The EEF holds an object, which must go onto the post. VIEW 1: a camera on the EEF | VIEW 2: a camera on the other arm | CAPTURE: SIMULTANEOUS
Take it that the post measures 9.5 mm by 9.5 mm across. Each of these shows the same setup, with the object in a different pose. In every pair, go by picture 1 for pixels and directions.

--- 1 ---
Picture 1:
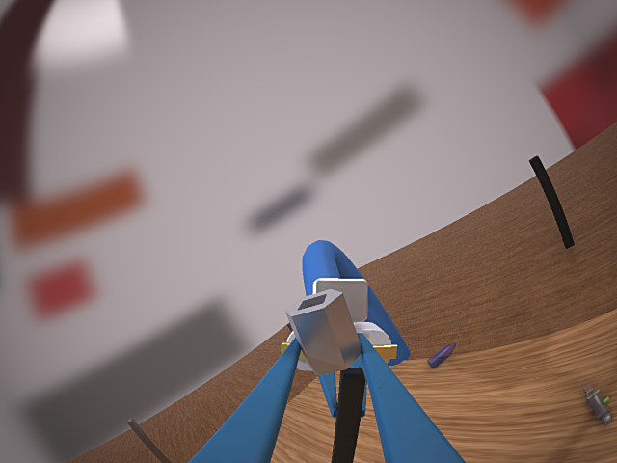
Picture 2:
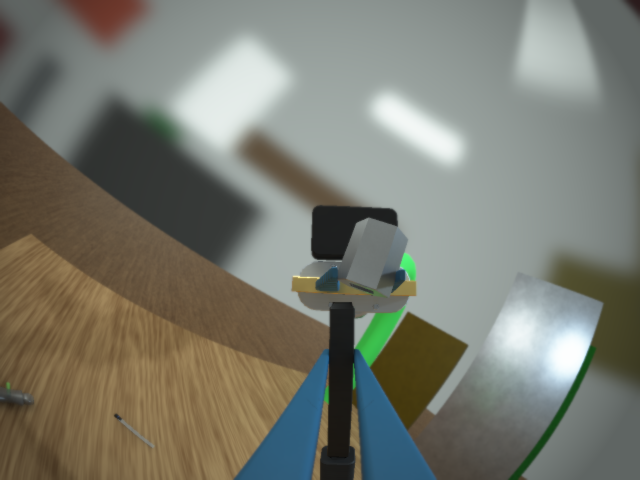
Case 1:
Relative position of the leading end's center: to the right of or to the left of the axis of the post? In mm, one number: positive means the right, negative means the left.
-8
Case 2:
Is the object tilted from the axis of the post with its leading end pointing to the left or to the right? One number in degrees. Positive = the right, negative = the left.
20
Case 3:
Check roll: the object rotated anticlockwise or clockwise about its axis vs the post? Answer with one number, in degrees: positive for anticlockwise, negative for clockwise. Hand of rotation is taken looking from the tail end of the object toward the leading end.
-8
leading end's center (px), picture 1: (334, 358)

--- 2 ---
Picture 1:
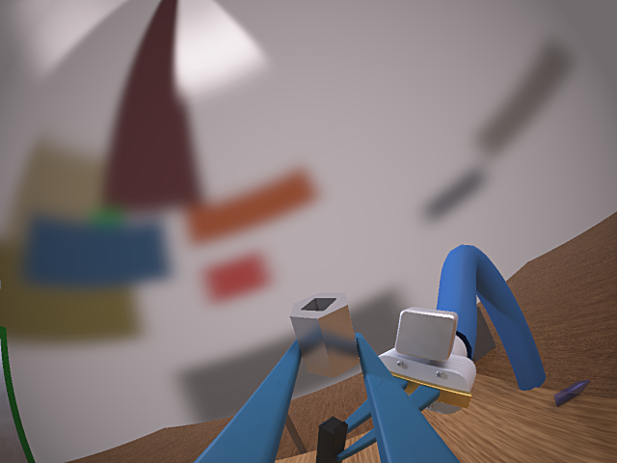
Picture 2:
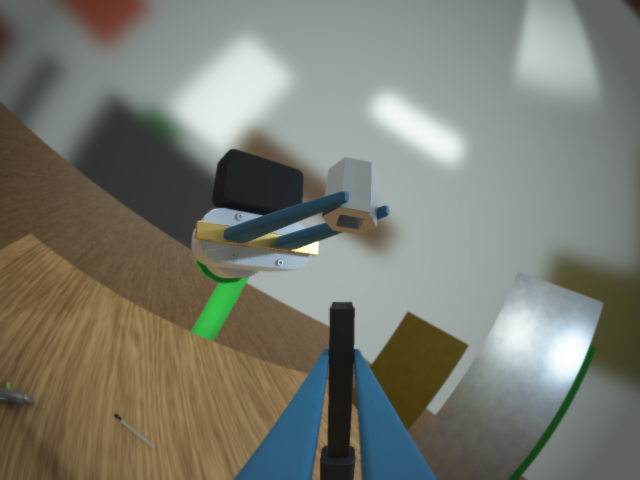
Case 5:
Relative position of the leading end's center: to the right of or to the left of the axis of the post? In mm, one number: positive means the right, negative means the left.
-3
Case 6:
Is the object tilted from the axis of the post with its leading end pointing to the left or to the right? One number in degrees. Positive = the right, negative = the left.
14
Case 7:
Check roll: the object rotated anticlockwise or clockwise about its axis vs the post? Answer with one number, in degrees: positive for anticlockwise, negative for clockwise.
11
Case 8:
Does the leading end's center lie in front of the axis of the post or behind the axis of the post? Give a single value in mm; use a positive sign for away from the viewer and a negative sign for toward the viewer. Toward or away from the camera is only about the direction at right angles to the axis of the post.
2
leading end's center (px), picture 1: (333, 360)

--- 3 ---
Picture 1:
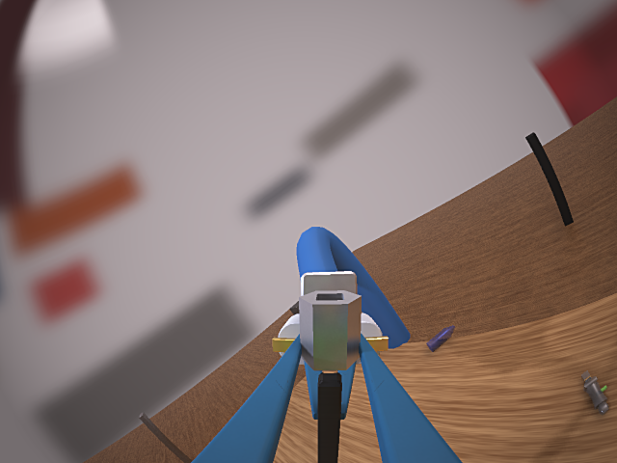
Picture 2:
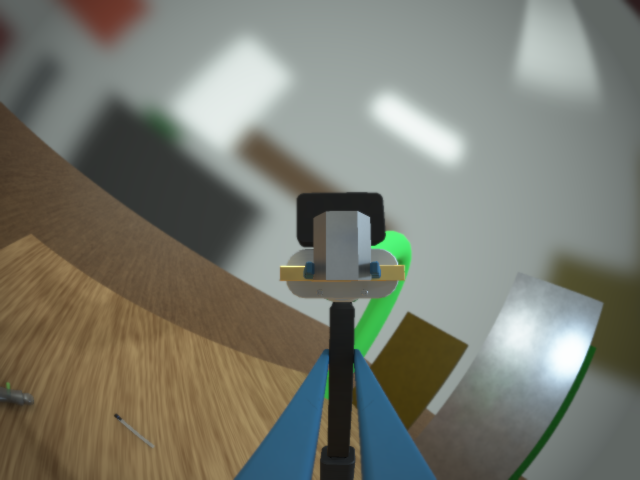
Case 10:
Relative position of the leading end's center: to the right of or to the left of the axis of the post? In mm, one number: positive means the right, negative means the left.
0
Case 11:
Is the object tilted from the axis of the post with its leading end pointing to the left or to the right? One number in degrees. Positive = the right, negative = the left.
0
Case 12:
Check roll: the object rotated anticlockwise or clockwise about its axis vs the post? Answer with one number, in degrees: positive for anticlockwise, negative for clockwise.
0
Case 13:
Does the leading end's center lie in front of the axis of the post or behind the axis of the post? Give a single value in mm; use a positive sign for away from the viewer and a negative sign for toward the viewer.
0
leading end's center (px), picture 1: (330, 358)

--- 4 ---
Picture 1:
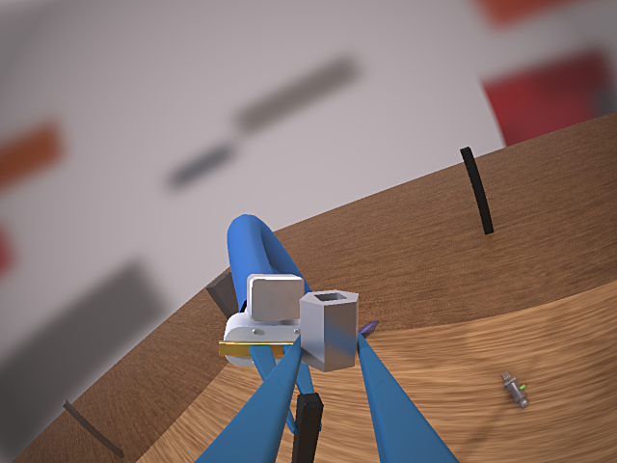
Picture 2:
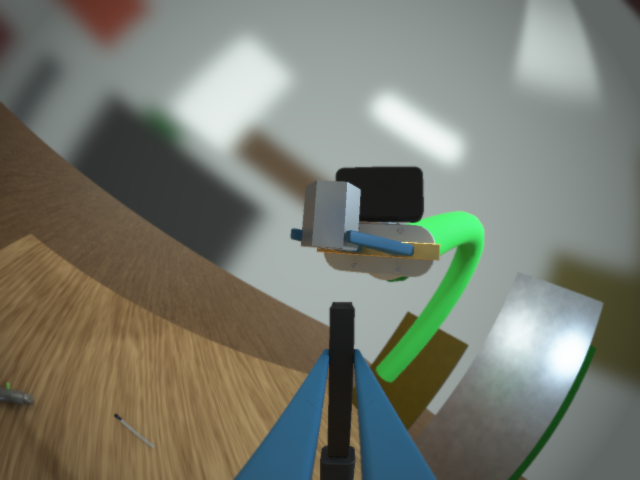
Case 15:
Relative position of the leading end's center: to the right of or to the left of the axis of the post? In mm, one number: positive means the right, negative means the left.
6
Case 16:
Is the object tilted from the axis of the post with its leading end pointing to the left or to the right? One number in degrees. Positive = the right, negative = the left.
6
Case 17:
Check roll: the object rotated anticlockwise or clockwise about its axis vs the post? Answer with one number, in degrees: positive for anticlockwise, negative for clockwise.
0
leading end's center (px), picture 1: (330, 358)
